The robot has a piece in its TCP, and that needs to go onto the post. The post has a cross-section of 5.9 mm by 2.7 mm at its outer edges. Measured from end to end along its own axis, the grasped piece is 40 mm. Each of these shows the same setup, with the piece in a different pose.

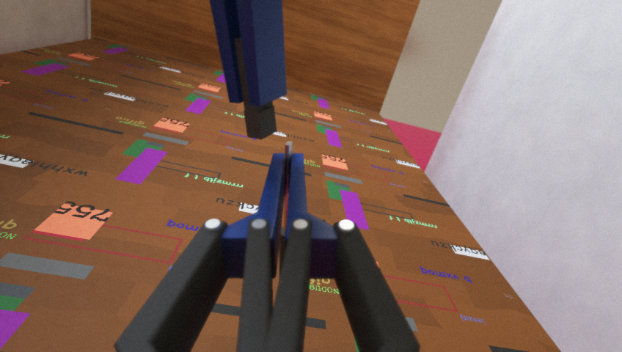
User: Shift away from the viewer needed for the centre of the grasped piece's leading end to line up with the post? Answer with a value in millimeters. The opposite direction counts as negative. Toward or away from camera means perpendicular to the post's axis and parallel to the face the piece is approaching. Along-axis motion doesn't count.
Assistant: 0.1
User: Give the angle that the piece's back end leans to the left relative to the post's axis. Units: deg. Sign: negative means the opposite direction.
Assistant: 6
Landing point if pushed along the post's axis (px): (262, 142)

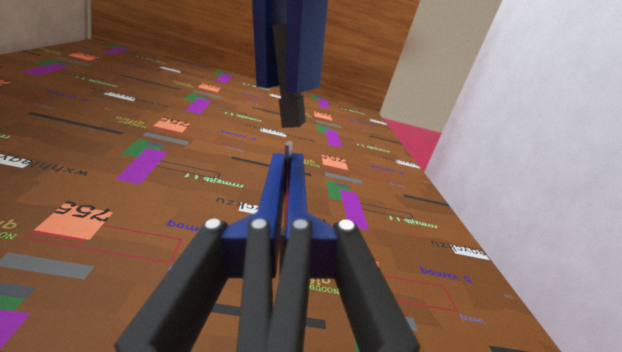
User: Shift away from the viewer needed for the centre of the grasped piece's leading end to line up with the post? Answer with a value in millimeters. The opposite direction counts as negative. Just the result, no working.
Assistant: 1.2
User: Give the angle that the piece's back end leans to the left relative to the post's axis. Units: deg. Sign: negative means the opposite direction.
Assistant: 7
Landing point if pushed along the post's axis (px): (293, 144)

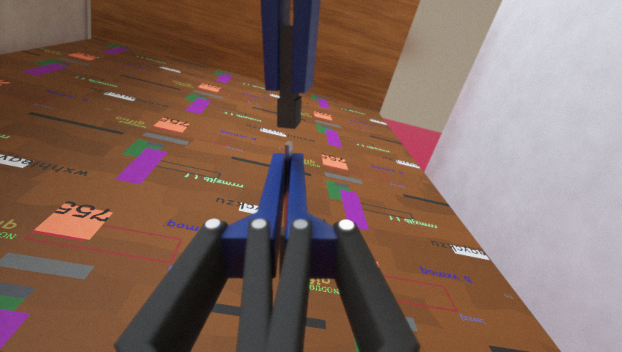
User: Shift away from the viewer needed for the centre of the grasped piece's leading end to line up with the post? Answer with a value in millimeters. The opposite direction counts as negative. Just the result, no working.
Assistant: 0.0
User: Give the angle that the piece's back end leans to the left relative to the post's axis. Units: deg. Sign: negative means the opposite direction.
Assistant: 0
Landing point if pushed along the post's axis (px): (288, 143)
